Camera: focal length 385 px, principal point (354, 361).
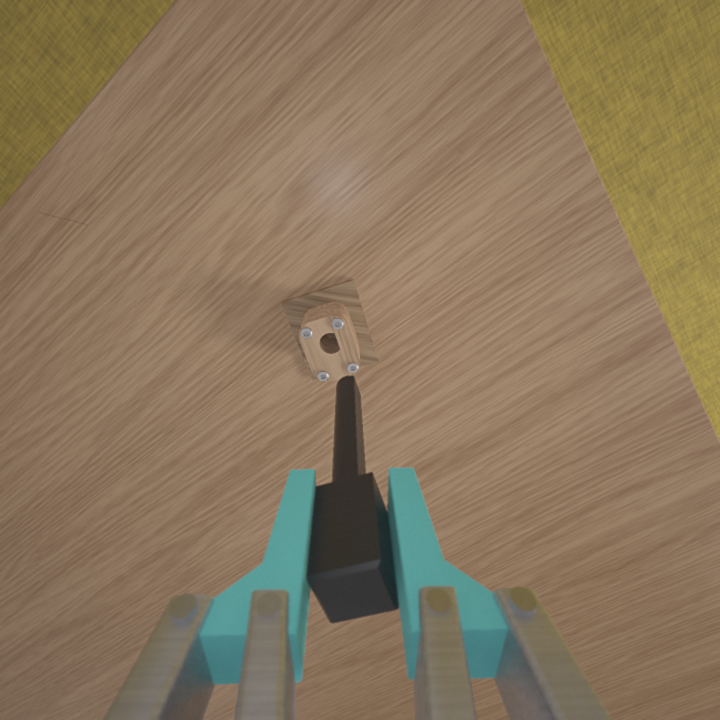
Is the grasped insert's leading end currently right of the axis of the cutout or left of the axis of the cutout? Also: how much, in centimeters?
1.04 cm right
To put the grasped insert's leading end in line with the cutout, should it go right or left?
Left
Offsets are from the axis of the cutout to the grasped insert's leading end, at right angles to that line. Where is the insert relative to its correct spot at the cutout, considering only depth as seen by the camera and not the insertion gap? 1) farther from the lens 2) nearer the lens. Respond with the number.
2
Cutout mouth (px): (330, 343)
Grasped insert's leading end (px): (349, 387)
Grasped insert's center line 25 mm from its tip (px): (350, 420)
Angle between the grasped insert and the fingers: 0.4 deg
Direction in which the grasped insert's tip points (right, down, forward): [-0.02, -0.43, 0.90]
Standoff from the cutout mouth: 6.49 cm
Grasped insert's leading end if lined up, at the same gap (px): (325, 400)
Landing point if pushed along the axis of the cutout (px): (349, 333)
